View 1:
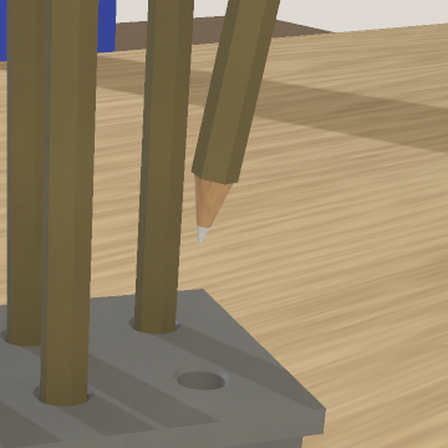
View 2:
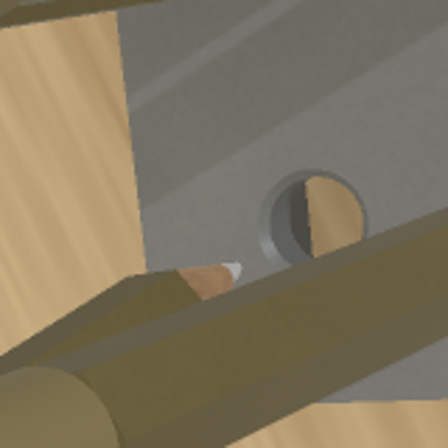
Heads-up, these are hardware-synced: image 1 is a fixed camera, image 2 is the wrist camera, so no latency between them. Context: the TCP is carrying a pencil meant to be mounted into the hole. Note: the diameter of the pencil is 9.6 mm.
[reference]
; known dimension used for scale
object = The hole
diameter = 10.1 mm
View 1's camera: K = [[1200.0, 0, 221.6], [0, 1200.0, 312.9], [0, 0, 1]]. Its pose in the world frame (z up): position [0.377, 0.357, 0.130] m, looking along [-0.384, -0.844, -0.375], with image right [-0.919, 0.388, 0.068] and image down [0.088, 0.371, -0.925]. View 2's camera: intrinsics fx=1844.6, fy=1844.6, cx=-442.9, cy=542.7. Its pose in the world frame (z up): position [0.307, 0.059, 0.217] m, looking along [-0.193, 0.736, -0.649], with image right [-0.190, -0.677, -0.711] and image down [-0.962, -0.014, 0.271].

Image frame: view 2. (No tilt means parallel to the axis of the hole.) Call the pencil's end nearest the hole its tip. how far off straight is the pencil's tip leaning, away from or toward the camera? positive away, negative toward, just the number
-4°

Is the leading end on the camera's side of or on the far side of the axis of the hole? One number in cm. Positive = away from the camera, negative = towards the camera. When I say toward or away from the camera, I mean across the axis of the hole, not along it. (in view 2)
-0.54

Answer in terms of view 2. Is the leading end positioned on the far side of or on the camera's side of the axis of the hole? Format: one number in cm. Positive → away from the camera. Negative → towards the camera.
-0.54

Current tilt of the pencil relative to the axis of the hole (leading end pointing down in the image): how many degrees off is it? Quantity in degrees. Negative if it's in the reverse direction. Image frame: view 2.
-8

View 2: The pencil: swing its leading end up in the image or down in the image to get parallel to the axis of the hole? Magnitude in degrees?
Down, 8°
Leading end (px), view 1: [199, 241]
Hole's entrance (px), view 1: [201, 377]
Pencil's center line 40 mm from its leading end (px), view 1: [243, 46]
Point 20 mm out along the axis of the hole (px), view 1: [207, 287]
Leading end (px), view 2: [237, 267]
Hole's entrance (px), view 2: [311, 226]
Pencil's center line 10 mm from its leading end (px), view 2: [183, 302]
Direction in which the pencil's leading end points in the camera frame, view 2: [0.70, -0.41, 0.59]
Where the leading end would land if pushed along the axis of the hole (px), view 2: [364, 220]
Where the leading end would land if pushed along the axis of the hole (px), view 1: [191, 366]
